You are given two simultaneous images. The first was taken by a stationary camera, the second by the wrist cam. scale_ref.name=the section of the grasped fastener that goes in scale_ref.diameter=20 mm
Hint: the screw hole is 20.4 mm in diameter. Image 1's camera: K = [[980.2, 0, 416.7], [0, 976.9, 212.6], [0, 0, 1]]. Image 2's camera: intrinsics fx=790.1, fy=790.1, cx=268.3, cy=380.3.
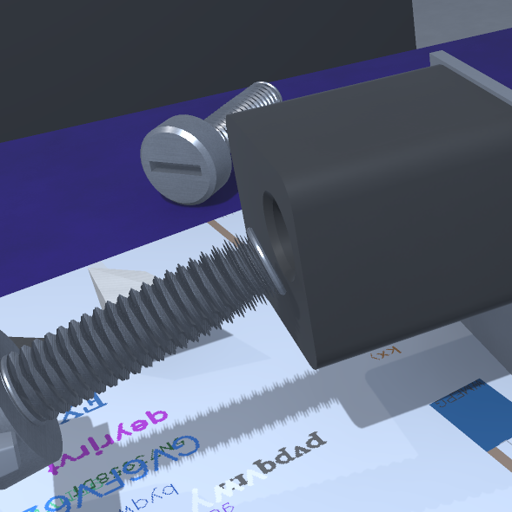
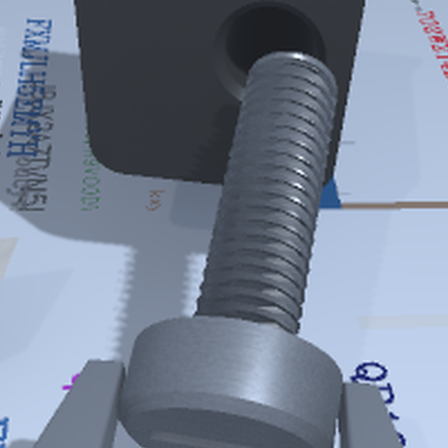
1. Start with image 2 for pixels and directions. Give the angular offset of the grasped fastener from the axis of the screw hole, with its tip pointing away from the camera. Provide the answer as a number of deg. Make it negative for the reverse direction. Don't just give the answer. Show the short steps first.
Tip at (292, 84)
50 mm back along its center line: (254, 285)
If it were straight, that would be at (279, 238)
The difference has a component of 57.0 px further from the camera
At about 4.12 px/mm, that's 57.0 / 4.12 = 13.8 mm
Its back end leans asin(13.8 / 50) = 16° that way, so its tip points nearer to the camera
So: -16
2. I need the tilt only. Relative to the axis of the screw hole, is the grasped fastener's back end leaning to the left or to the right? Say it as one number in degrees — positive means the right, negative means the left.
-4
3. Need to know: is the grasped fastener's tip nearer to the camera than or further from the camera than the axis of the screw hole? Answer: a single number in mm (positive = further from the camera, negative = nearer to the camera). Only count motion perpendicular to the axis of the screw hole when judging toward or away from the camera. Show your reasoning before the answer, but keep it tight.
Image 2: tip at (292, 84), screw hole at (269, 58)
Image 1: tip at (269, 259), screw hole at (278, 236)
Let g be the gap along the axis, d the offset away from image 2's camera, and s the offset to the right in image 2
s ≈ 5.6 mm
In image 2 it looks 4.5 mm out along the axis: 0.48 g + 0.88 d - 0.03 s = 4.5
In image 1 it looks 3.9 mm out along the axis: 0.98 g + 0.09 d - 0.18 s = 3.9
Solving: g = 4.8 mm, d = 2.7 mm
So: 2.7
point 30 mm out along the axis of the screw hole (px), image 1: (162, 269)
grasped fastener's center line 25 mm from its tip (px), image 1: (179, 307)
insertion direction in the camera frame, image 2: [0.06, -0.77, 0.63]
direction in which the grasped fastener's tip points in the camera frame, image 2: [0.16, -0.91, 0.39]
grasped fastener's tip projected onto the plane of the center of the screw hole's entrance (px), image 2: (293, 73)
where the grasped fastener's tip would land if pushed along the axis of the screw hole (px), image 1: (286, 254)
